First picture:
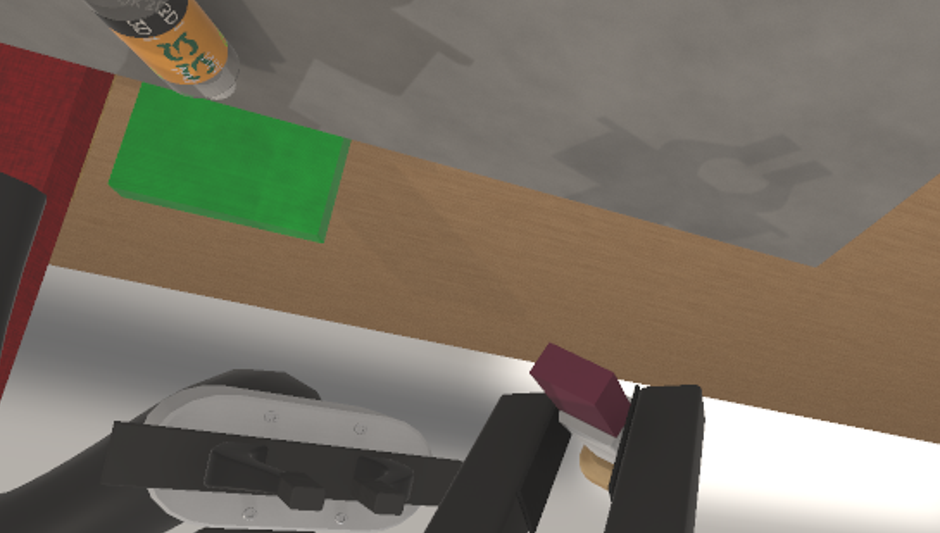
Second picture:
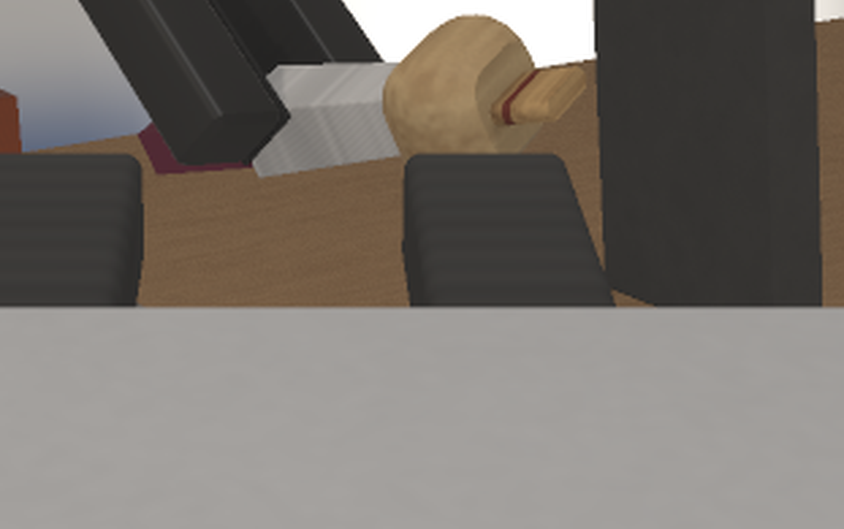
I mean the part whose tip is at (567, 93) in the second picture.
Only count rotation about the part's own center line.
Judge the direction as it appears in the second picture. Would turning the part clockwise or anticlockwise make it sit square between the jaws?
Clockwise
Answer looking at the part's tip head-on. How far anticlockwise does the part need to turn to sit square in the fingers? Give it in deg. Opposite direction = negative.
-29
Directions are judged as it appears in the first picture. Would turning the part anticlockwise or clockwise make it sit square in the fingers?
Anticlockwise
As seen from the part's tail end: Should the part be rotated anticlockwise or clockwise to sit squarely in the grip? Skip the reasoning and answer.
Anticlockwise
